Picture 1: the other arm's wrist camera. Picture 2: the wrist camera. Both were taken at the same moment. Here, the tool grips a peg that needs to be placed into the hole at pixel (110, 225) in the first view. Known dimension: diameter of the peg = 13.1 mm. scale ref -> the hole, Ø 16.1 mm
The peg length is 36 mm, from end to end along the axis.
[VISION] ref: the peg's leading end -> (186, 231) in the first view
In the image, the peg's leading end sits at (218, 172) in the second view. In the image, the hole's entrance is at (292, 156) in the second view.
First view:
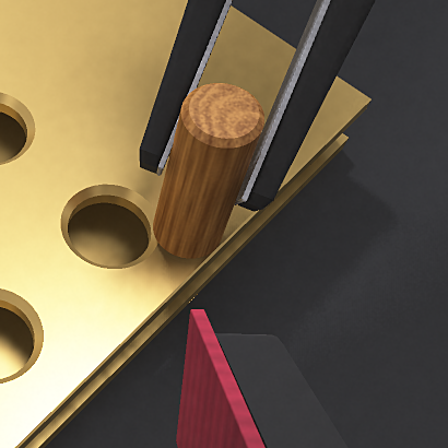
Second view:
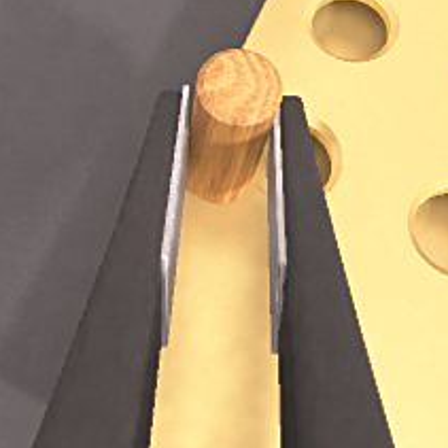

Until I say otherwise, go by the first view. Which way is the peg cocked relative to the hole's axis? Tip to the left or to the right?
right
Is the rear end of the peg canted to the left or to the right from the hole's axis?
left
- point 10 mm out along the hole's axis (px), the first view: (118, 196)
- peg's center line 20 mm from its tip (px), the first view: (205, 169)
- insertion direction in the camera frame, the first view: [-0.04, 0.49, 0.87]
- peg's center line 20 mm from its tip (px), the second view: (229, 127)
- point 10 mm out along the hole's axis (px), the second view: (299, 135)
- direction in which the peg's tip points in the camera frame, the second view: [-0.04, 0.44, 0.90]
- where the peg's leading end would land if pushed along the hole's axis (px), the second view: (218, 173)
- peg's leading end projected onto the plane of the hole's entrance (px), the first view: (186, 232)
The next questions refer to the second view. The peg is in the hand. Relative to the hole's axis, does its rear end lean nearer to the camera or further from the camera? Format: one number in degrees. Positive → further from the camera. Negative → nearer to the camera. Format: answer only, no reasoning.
+2
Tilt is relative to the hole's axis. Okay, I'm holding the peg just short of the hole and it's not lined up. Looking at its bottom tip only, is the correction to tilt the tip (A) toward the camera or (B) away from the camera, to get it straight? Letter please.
B
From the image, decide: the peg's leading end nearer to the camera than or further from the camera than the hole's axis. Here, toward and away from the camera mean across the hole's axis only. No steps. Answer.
nearer
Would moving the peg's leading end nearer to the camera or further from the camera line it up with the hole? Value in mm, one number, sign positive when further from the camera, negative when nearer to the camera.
+6.9
